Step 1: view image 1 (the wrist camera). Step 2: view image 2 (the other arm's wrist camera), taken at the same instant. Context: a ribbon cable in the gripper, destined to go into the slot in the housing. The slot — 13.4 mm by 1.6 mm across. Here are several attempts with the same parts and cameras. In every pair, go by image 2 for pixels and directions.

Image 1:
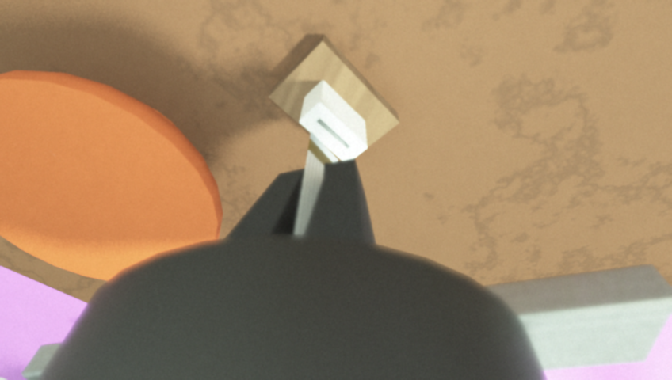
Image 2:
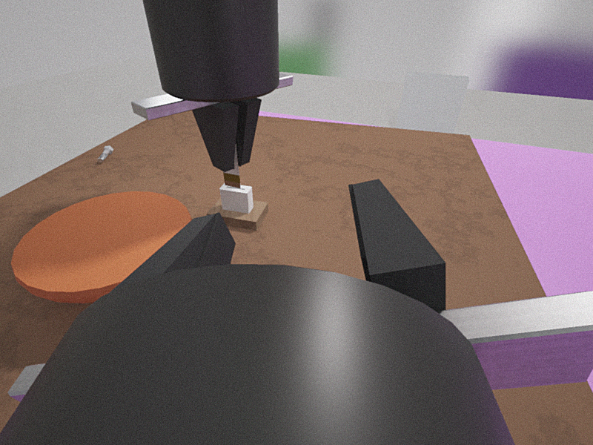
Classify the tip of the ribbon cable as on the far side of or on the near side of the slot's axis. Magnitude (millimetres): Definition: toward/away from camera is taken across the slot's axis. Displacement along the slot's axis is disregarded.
3 mm to the near side
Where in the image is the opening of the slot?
(235, 187)
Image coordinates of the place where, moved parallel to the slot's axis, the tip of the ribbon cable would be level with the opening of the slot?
(233, 190)
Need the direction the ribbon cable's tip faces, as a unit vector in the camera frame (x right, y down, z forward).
[-0.01, 0.81, 0.59]

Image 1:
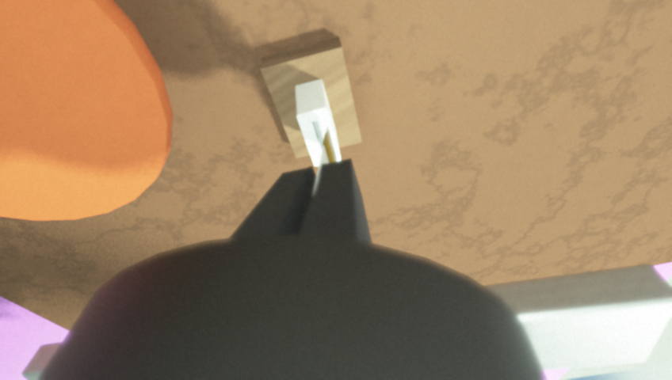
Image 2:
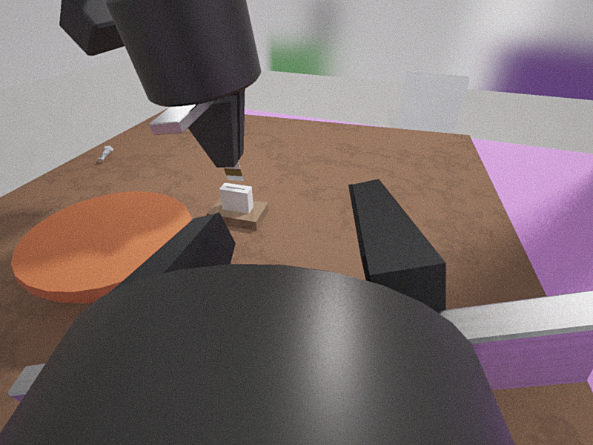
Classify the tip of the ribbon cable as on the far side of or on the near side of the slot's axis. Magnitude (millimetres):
4 mm to the far side
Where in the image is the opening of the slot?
(235, 187)
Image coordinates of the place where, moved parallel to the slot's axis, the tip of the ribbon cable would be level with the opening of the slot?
(236, 185)
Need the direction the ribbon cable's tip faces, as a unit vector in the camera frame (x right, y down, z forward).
[0.12, 0.71, 0.70]

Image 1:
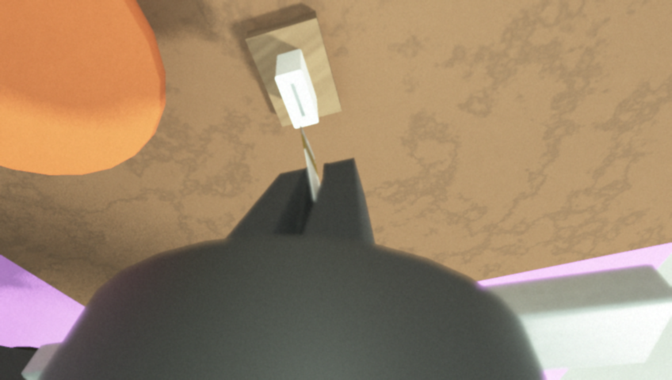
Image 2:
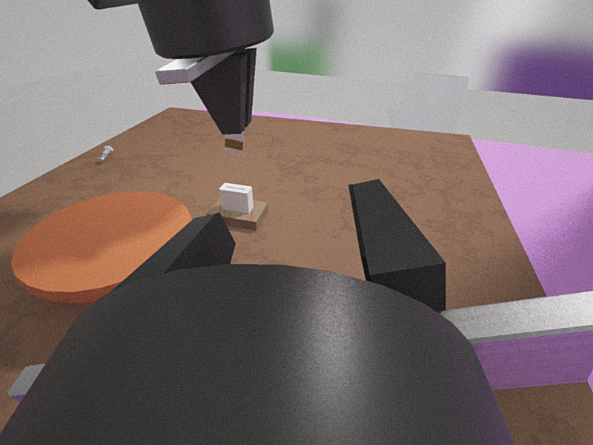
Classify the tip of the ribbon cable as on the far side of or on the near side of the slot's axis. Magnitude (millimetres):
2 mm to the far side
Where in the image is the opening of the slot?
(235, 187)
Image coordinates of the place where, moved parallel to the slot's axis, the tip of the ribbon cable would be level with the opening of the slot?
(237, 186)
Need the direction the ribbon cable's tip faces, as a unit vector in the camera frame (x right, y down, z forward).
[-0.13, 0.83, 0.54]
